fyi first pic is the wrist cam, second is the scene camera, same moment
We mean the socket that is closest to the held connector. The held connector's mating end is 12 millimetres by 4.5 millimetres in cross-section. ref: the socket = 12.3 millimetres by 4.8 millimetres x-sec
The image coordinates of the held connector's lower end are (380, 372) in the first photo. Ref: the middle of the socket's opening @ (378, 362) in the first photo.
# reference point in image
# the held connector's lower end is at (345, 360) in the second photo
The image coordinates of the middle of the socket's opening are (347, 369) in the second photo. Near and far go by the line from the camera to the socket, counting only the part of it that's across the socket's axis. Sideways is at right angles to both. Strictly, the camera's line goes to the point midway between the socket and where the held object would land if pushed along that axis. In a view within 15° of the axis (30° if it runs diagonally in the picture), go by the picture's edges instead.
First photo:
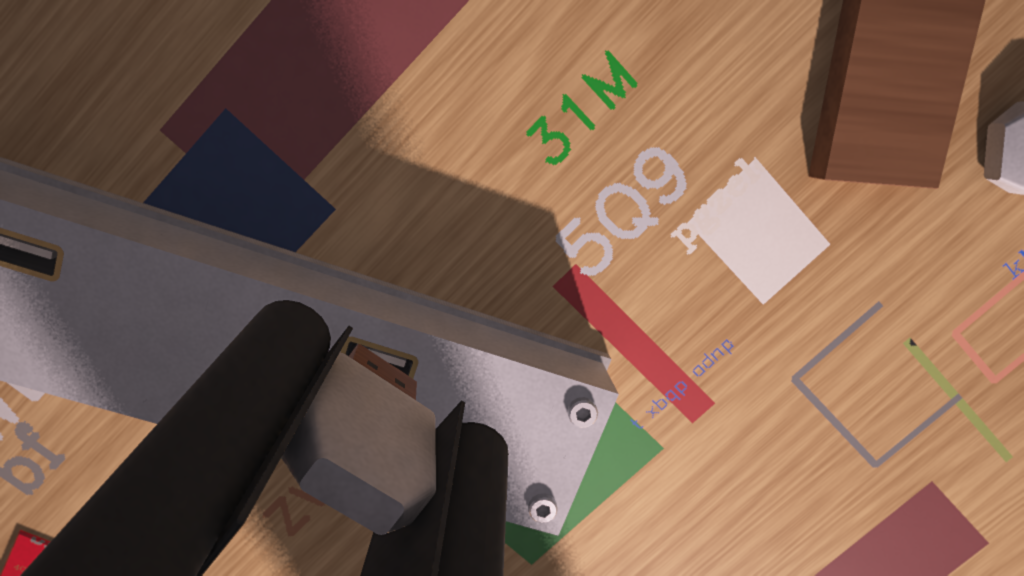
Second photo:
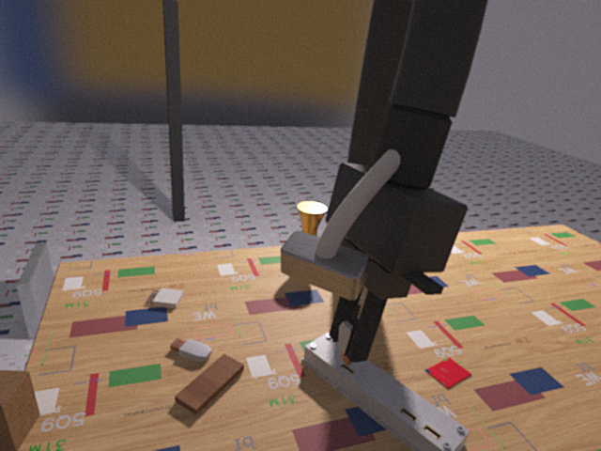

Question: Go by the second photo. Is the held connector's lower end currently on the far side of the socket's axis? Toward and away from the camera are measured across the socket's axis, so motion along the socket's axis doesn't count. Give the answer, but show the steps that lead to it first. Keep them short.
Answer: The second photo: leading end at (345, 360), socket at (347, 369)
The first photo: leading end at (380, 372), socket at (378, 362)
Let g be the gap along the axis, d the offset away from the second photo's camera, and s the offset to the right in the second photo
s ≈ -2.7 mm
In the second photo it looks 6.7 mm out along the axis: 0.74 g + 0.67 d = 6.7
In the first photo it looks 1.1 mm across the axis (right is positive): 0.59 d - 0.8 s = 1.1
Solving: g = 10.7 mm, d = -1.8 mm
So: no
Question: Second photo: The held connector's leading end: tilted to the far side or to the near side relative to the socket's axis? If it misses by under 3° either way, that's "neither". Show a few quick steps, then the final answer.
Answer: Leading end at (345, 360)
30 mm back along its center line: (347, 333)
If it were straight, that would be at (350, 333)
The difference has a component of 0.5 px to the near side
At about 0.74 px/mm, that's 0.5 / 0.74 = 0.7 mm
Its rear end leans asin(0.7 / 30) = 1° that way, so its leading end points to the far side
So: neither
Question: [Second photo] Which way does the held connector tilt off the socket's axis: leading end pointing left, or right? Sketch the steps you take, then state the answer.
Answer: Leading end at (345, 360)
30 mm back along its center line: (347, 333)
If it were straight, that would be at (350, 333)
The difference has a component of 2.7 px left
At about 1.2 px/mm, that's 2.7 / 1.2 = 2.3 mm
Its rear end leans asin(2.3 / 30) = 4° that way, so its leading end points right
So: right
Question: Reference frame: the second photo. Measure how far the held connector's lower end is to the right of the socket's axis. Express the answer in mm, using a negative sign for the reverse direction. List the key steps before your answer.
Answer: Leading end at (345, 360), socket at (347, 369)
Gap along the axis ≈ 10.7 mm
Pushed straight in, it lands at (344, 369)
Its miss has a component of 3.0 px left
Scale that way ≈ 1.14 px/mm
Offset = 3.0 / 1.14 = 2.6 mm
So: -2.6
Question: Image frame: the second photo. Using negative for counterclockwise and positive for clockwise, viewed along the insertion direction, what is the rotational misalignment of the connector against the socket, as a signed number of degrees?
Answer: +18°
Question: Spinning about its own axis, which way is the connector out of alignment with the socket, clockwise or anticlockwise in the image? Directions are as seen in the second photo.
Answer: It's out clockwise.
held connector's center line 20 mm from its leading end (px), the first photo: (369, 423)
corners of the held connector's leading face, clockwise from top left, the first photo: (358, 342), (417, 381), (402, 401), (343, 363)
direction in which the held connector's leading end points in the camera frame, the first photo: [-0.12, -0.22, 0.97]
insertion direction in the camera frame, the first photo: [-0.05, -0.26, 0.96]
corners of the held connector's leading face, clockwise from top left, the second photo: (340, 357), (344, 355), (351, 364), (347, 365)
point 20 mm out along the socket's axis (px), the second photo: (350, 351)
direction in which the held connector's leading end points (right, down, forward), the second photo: [-0.01, 0.89, 0.45]
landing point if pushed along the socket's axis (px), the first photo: (389, 350)
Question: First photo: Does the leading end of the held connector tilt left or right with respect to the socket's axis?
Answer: left
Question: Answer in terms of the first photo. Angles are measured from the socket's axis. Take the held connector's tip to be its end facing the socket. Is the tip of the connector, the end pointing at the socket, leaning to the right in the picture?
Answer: No
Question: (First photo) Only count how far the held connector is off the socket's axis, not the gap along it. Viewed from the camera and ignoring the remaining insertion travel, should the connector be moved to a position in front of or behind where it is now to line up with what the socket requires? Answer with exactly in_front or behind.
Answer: behind
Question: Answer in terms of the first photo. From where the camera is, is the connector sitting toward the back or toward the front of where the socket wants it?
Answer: front
